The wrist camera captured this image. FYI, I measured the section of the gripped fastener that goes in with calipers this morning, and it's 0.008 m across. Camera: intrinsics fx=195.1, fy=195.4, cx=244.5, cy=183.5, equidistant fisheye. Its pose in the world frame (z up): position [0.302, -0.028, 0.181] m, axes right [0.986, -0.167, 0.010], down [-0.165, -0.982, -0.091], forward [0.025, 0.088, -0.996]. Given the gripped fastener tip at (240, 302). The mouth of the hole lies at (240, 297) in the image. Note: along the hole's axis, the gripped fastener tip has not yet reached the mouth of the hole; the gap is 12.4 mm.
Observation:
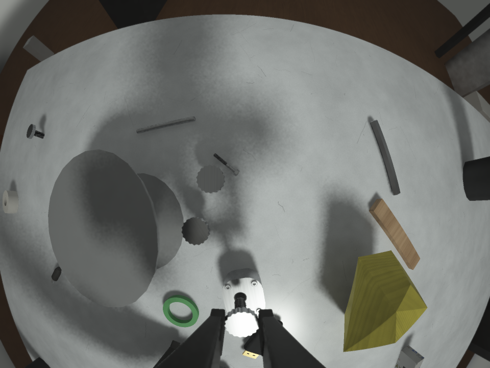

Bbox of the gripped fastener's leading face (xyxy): [234, 297, 245, 306]
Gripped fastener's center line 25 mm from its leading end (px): (241, 323)
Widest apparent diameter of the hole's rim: 12 px
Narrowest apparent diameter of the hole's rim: 10 px
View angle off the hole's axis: 28°
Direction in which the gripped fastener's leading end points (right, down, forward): [-0.06, 0.06, 1.00]
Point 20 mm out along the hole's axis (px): (239, 311)
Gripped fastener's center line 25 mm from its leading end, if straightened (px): (239, 322)
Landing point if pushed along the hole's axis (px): (240, 294)
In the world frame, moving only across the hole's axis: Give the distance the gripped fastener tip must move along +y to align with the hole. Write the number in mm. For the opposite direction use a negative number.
-2.9
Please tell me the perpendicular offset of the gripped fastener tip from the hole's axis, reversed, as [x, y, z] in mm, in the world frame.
[-0.5, -2.9, 0.0]
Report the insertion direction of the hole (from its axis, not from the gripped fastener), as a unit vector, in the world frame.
[0.00, 0.00, -1.00]
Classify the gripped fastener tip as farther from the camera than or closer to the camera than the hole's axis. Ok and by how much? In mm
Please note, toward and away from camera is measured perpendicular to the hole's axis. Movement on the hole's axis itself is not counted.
Closer, 2.9 mm
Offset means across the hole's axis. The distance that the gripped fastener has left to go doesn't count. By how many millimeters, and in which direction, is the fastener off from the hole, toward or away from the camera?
2.9 mm toward the camera
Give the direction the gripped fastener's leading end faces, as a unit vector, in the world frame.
[-0.05, 0.04, -1.00]
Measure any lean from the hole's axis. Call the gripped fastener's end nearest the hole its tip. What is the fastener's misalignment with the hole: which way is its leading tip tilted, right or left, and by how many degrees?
Left, 3 degrees
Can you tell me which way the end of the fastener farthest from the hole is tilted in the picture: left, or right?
Right
